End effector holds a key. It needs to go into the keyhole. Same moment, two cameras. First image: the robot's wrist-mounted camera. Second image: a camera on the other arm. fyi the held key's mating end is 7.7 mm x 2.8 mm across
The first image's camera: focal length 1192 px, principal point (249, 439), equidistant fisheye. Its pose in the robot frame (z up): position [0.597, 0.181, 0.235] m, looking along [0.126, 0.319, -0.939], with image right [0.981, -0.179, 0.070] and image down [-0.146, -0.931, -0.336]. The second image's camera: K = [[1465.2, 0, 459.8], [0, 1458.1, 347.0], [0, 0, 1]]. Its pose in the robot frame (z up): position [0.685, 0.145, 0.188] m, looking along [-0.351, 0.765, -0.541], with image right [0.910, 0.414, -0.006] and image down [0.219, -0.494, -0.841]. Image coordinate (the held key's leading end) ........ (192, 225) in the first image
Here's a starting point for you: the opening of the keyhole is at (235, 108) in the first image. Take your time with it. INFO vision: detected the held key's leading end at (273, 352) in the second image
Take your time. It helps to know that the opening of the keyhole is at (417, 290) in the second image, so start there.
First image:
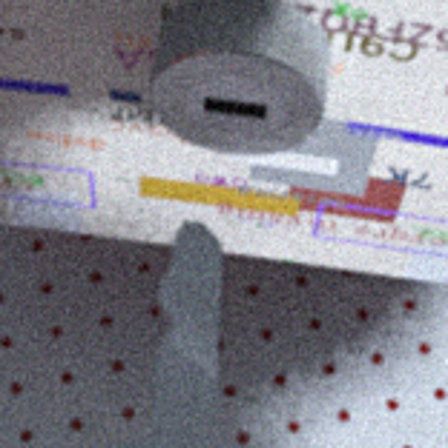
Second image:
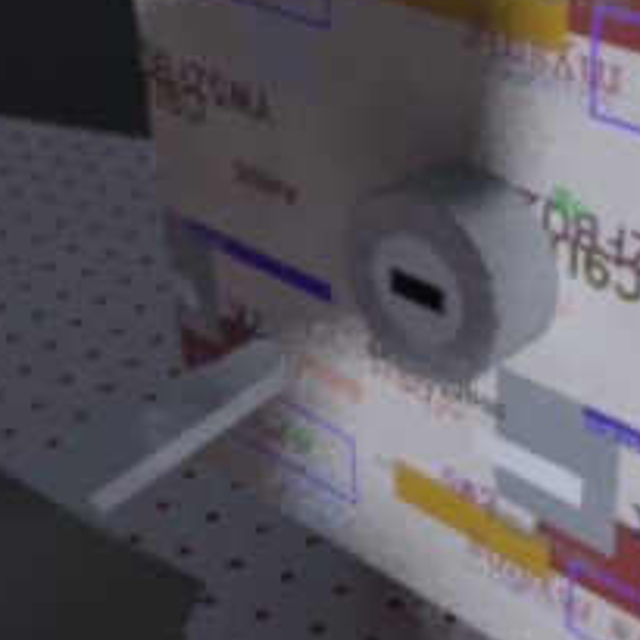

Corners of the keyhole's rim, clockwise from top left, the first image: (204, 96), (268, 104), (265, 119), (203, 111)
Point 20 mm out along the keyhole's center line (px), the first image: (215, 234)
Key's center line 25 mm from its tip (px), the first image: (183, 409)
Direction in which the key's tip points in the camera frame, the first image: [0.03, -0.95, 0.32]
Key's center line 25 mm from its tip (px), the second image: (94, 473)
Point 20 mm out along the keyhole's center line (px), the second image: (286, 364)
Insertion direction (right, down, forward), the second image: [0.66, -0.41, 0.63]
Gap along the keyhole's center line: 1.91 cm
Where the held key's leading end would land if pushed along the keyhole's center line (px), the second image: (397, 284)
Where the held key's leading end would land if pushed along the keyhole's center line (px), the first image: (212, 106)
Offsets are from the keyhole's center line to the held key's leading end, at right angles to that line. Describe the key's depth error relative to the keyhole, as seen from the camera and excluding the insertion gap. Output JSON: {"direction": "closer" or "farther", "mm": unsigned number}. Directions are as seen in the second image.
{"direction": "farther", "mm": 2.6}
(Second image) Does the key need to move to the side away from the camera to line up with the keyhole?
No
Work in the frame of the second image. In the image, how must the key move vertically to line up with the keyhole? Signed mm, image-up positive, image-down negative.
-1.7 mm
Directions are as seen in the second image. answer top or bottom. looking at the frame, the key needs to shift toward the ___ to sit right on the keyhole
bottom
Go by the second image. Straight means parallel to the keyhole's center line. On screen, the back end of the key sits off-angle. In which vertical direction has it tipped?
Down
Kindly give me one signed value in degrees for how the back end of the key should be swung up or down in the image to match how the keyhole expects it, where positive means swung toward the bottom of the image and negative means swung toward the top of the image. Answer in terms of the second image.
-4°
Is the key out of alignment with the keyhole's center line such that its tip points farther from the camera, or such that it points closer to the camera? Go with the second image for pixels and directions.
Farther
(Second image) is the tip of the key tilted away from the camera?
yes
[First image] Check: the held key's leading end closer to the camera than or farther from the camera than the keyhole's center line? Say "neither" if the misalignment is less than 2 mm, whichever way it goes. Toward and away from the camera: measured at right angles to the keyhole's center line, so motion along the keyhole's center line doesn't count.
neither
